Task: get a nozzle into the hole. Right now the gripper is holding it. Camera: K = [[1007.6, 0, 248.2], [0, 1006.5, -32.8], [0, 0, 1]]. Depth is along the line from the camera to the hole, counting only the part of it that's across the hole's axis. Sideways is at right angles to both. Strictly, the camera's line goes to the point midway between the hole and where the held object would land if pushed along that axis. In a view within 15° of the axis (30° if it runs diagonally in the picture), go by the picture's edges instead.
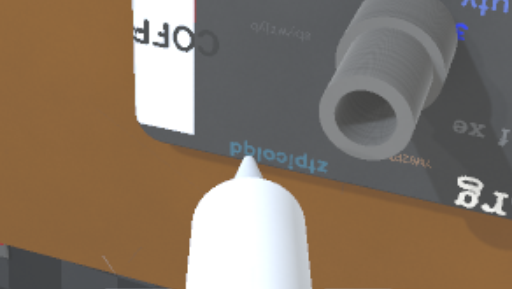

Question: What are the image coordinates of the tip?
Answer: [248, 160]
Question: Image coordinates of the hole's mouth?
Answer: [365, 118]
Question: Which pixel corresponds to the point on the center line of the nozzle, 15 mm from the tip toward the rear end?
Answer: [248, 215]
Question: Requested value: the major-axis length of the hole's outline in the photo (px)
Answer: 65
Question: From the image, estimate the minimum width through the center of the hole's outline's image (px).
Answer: 53
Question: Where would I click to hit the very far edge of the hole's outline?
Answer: [352, 141]
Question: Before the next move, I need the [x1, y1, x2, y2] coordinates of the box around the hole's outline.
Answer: [334, 90, 397, 146]
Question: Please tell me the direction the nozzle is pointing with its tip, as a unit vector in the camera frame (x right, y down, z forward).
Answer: [0.00, -0.30, 0.95]
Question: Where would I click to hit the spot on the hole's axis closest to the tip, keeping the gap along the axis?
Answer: [332, 188]
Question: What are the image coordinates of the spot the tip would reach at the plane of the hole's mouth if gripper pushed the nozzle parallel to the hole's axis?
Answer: [289, 94]
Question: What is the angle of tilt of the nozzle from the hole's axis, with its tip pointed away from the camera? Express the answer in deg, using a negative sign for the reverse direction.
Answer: 13
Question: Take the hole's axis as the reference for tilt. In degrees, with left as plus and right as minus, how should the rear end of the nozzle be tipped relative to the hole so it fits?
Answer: +16°
